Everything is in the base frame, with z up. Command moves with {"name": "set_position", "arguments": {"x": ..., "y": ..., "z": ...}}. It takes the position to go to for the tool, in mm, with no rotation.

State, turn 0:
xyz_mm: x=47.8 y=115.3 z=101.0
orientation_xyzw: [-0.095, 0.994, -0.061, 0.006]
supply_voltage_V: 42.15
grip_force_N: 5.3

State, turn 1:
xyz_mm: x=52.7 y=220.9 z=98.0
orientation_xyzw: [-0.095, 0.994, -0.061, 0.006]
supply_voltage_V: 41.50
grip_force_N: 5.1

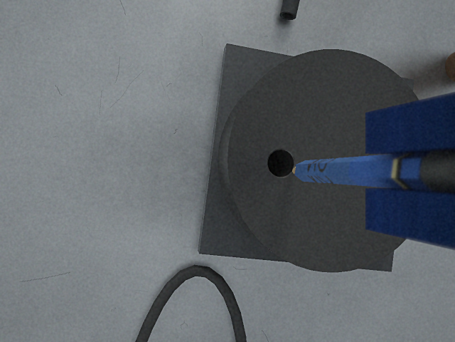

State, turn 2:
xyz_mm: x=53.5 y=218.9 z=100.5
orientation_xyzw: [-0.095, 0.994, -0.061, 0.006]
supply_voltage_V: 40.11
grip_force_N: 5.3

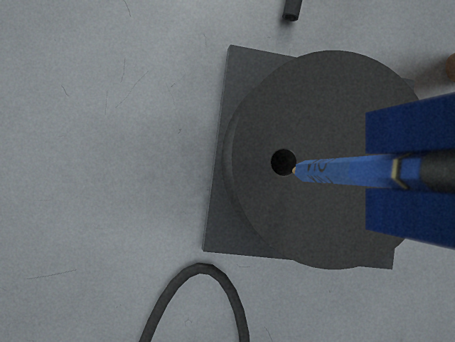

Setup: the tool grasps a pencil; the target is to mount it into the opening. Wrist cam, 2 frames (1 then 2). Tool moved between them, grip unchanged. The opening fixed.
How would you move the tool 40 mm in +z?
{"name": "set_position", "arguments": {"x": 53.5, "y": 218.9, "z": 140.5}}
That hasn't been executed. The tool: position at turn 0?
x=47.8 y=115.3 z=101.0
